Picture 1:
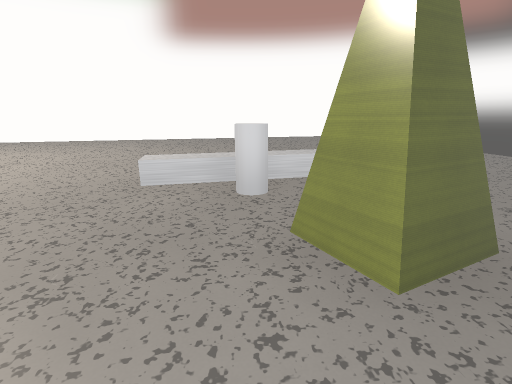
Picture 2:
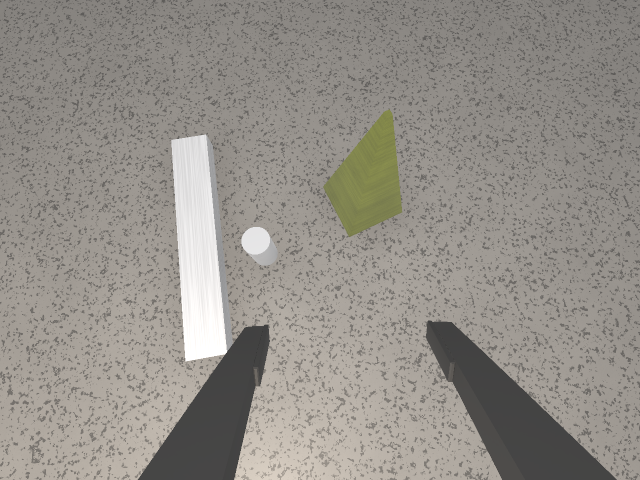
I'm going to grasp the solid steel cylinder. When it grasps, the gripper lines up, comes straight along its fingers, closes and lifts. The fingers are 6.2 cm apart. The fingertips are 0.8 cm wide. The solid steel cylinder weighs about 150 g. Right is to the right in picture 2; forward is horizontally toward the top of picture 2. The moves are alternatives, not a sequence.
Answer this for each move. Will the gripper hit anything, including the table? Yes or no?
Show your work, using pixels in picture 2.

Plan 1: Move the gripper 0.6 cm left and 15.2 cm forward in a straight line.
Path of the gripper's tip: (347, 330) to (330, 24)
Height above the table: 16.4 cm to 16.4 cm
Nothing is in the way.
Answer: No

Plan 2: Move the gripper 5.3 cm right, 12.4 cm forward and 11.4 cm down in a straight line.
Path of the gripper's tip: (347, 330) to (398, 174)
Height above the table: 16.4 cm to 5.0 cm
After 15.8 cm, a finger hits the pyramid at (355, 178).
Answer: Yes

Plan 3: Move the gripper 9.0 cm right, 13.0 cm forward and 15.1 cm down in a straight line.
Path of the gripper's tip: (347, 330) to (429, 185)
Height above the table: 16.4 cm to 1.3 cm
After 17.1 cm, a finger hits the pyramid at (372, 198).
Answer: Yes
